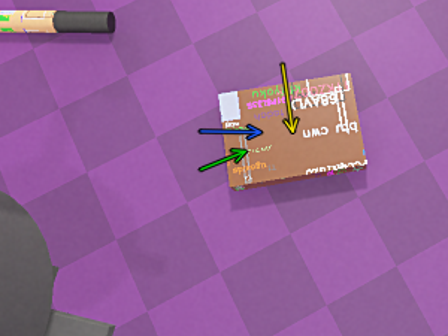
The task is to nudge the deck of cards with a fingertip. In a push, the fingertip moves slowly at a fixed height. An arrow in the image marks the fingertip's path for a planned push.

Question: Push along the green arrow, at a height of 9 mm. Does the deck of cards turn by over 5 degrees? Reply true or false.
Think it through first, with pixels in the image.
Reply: The push goes from (200, 169) to (245, 151).
In the image, it goes mostly right.
The center of mass is at (292, 132).
The push's line passes through the center of mass.
Pushing right, through the center of mass, slides it with almost no turn.
Answer: false
